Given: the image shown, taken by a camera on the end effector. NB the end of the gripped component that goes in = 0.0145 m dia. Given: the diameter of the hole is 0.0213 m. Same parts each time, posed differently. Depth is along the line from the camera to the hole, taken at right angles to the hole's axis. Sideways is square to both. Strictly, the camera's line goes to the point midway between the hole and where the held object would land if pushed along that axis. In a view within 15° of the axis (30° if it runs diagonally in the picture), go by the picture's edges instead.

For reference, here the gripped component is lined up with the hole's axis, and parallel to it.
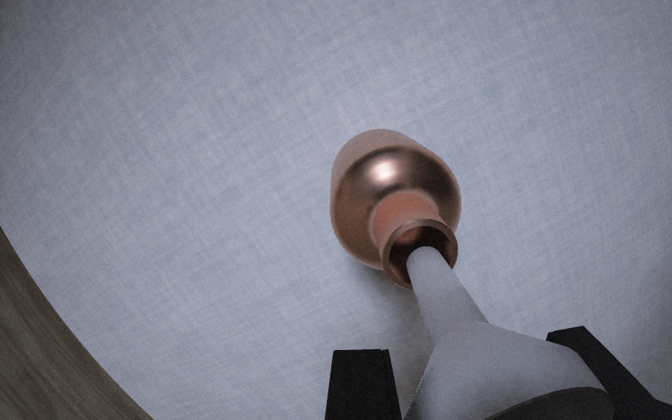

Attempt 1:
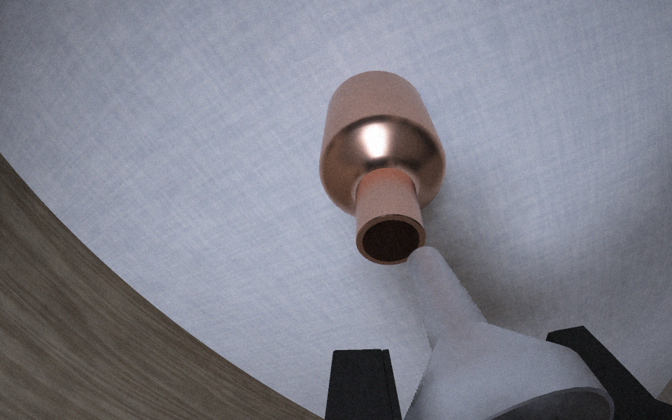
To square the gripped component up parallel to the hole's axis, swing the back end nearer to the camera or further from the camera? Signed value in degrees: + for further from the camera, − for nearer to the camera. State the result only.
20
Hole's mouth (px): (391, 241)
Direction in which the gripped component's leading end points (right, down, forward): [0.00, -0.32, 0.95]

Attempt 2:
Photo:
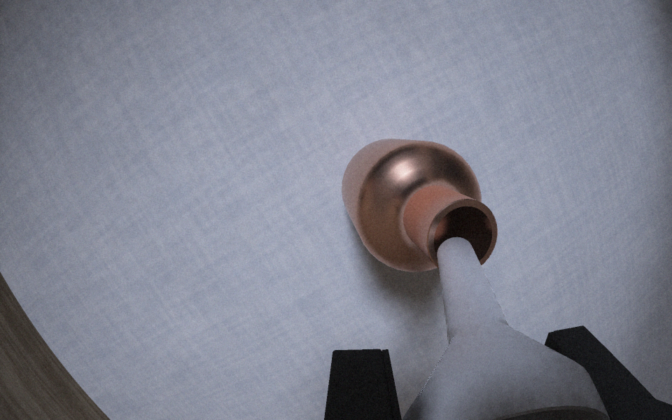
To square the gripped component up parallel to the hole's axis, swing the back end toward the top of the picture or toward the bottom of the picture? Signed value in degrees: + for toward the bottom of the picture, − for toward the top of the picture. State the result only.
-11
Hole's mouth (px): (464, 238)
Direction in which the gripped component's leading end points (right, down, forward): [0.14, -0.38, 0.91]

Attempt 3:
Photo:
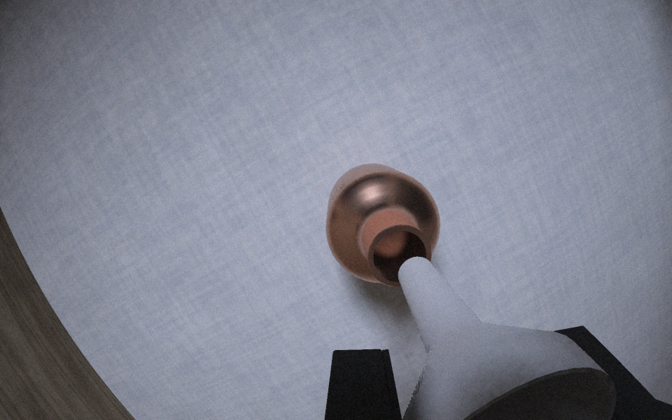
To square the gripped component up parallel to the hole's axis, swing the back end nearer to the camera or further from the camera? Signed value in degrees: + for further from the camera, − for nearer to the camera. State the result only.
-4
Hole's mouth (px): (400, 257)
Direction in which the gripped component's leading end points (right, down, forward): [-0.04, -0.24, 0.97]

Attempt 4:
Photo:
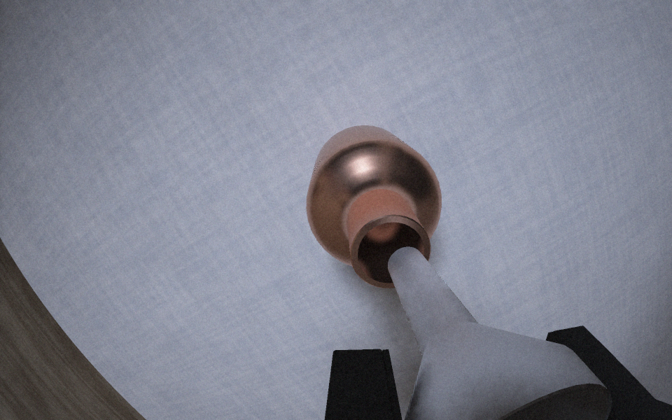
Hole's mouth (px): (391, 253)
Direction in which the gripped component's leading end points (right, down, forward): [-0.09, -0.31, 0.94]

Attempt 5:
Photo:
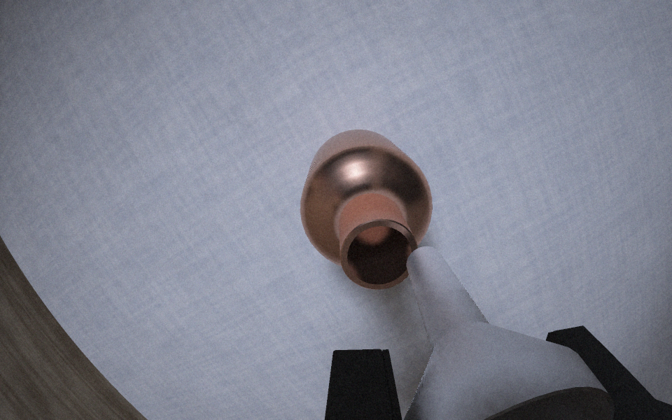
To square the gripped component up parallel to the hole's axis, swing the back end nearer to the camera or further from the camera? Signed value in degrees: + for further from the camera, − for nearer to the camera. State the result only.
0
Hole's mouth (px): (379, 256)
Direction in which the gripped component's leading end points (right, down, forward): [0.00, -0.32, 0.95]

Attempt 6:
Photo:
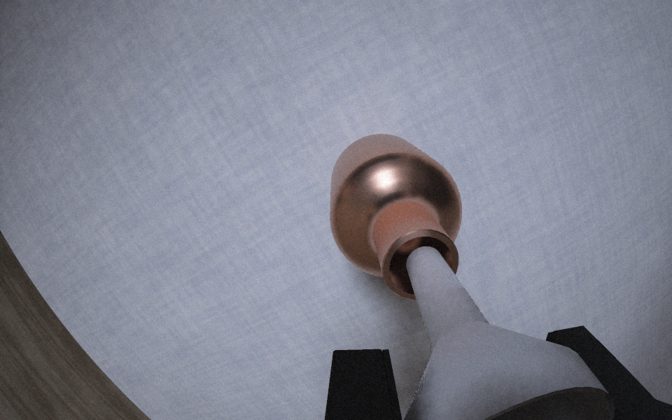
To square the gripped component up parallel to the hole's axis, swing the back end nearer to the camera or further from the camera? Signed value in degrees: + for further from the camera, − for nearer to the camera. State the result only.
0
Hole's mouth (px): (421, 266)
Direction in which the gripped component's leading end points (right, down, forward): [-0.01, -0.32, 0.95]

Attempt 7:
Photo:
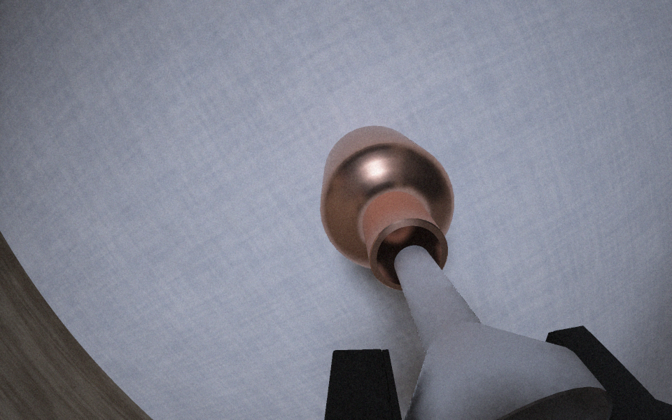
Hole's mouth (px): (409, 256)
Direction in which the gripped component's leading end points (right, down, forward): [-0.06, -0.32, 0.94]
